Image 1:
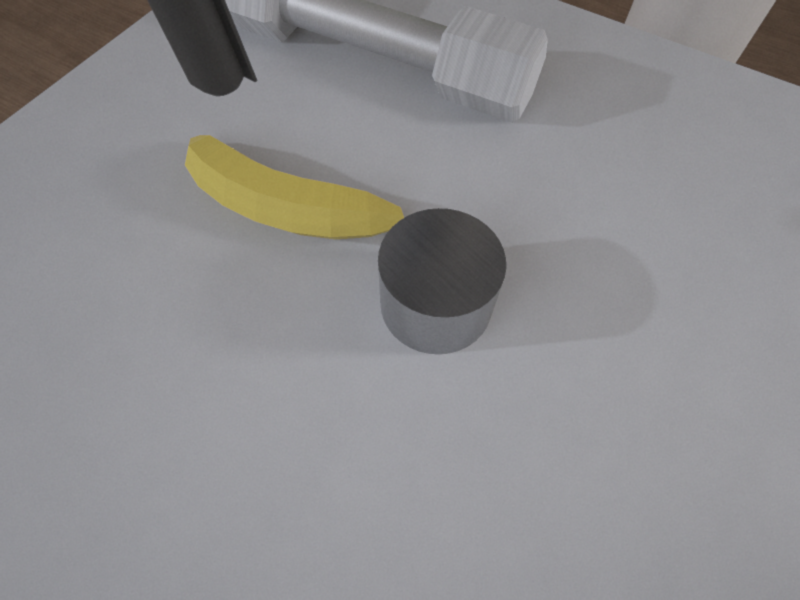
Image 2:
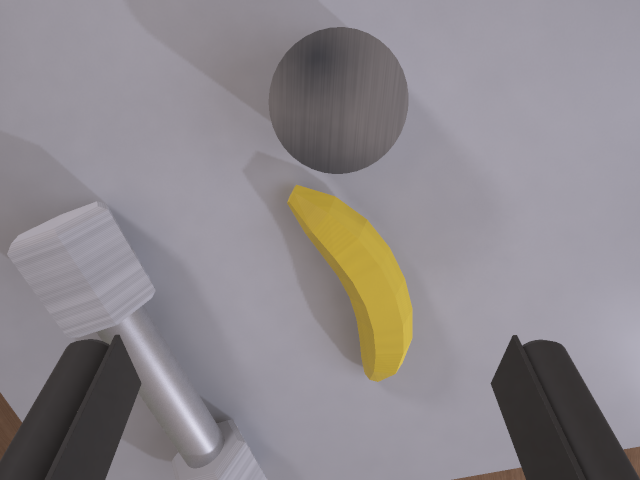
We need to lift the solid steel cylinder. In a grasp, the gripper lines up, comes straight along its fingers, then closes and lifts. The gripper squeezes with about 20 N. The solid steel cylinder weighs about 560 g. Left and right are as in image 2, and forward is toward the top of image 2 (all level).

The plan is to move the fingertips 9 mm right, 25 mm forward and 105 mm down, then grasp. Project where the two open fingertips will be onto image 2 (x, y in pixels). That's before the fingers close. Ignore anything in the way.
[239, 159] and [434, 159]

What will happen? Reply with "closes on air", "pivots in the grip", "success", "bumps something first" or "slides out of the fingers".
slides out of the fingers

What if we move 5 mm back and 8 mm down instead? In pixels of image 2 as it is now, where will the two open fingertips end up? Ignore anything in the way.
[148, 355] and [484, 355]

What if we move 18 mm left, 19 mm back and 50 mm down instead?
[149, 310] and [387, 310]

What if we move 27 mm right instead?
[246, 359] and [613, 359]

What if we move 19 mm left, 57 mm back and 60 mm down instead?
[168, 374] and [374, 374]
